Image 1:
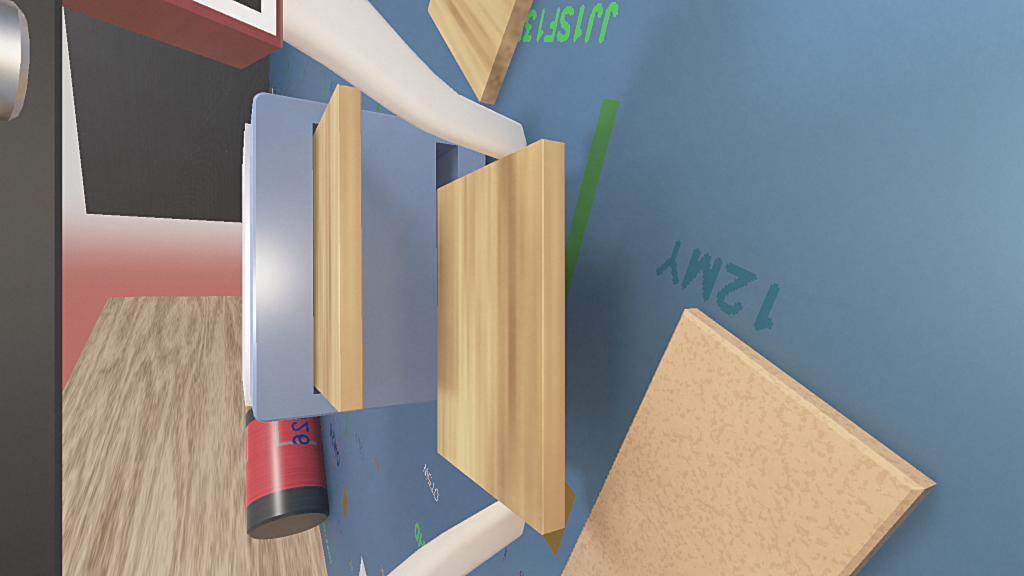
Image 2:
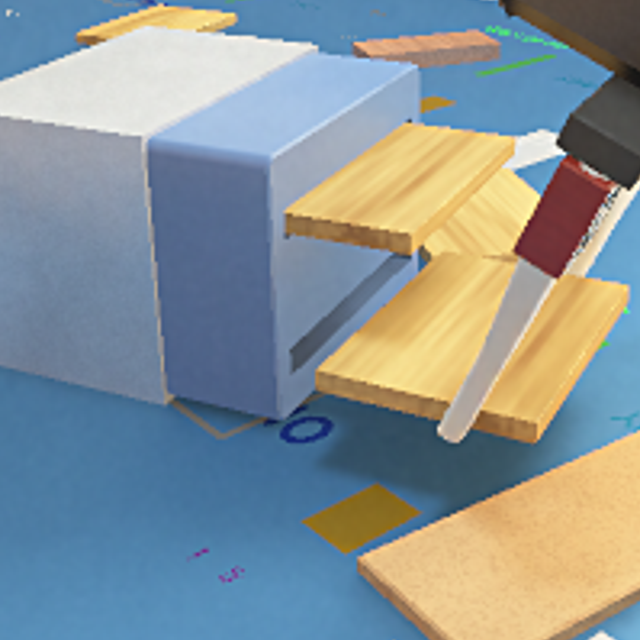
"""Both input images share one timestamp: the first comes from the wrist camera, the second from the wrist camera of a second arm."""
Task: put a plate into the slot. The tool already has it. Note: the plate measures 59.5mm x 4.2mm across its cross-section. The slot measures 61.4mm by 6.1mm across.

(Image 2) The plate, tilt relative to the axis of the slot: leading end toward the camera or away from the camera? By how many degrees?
Away, 1 degree
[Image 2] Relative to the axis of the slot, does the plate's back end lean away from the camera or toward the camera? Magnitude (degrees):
Toward, 1 degree
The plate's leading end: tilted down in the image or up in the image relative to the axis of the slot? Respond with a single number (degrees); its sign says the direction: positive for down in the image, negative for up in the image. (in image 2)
-1
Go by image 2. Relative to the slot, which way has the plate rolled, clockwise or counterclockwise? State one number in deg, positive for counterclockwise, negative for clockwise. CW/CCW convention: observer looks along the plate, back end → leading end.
0
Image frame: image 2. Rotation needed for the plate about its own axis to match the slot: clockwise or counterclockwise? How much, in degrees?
0 degrees
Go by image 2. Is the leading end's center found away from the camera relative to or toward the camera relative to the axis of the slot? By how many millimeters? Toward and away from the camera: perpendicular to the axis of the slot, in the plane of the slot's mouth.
Toward, 15.6 mm
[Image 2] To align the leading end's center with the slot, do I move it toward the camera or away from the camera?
Away
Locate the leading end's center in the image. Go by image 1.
(446, 320)
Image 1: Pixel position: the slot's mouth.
(447, 261)
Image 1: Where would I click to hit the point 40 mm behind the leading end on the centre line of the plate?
(543, 334)
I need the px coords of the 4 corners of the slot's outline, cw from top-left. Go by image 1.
(435, 142), (457, 145), (459, 379), (437, 381)
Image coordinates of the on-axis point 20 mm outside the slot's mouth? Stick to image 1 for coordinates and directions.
(482, 255)
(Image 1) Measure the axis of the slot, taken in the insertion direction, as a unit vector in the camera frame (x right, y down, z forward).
[-0.49, 0.02, 0.87]
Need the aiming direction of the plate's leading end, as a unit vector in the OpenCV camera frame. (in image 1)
[-0.50, 0.00, 0.87]
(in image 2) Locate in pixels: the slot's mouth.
(356, 299)
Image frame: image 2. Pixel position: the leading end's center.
(384, 313)
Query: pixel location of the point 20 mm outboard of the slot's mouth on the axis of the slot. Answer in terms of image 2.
(441, 316)
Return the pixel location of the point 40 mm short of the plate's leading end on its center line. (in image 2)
(572, 353)
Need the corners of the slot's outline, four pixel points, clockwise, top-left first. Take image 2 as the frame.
(290, 349), (411, 236), (411, 259), (291, 376)
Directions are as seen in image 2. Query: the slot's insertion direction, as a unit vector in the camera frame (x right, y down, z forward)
[-0.92, -0.15, 0.36]
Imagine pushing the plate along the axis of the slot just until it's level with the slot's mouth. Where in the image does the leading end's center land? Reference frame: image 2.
(326, 301)
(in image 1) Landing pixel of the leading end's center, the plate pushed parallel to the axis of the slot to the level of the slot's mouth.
(426, 318)
